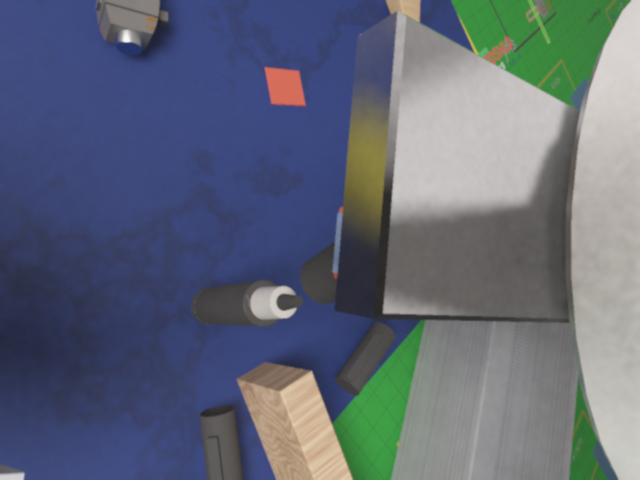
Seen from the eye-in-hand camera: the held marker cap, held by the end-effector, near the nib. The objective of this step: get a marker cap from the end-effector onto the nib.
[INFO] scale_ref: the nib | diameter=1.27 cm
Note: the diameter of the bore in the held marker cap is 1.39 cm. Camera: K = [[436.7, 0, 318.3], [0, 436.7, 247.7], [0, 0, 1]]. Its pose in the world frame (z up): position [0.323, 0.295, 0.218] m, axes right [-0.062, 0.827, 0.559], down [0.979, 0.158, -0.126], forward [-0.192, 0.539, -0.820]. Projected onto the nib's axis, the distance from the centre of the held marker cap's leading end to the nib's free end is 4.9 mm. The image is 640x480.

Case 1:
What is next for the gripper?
Tilt the marker cap's tail end 16 degrees toward the bottom of the picture and 4 degrees toward the viewer, pivoting on its leading end. Move the marker cap 6.3 mm toward the bottom of the picture and 6.5 mm toward the viewer. Then slide it straight on.

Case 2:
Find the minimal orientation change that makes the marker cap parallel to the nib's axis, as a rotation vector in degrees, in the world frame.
[1, 17, 0]

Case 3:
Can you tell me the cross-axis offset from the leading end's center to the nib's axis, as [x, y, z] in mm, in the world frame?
[7.3, -5.3, 0.0]

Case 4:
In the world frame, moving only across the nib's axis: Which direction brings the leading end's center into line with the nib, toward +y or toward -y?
-y

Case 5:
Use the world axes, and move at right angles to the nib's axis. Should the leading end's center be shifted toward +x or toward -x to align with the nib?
+x
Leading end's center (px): (320, 281)
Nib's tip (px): (298, 301)
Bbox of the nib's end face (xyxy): [293, 295, 302, 307]
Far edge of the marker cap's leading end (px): (338, 280)
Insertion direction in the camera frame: [-0.56, 0.13, 0.82]
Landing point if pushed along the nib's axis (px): (312, 282)
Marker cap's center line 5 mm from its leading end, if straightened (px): (328, 280)
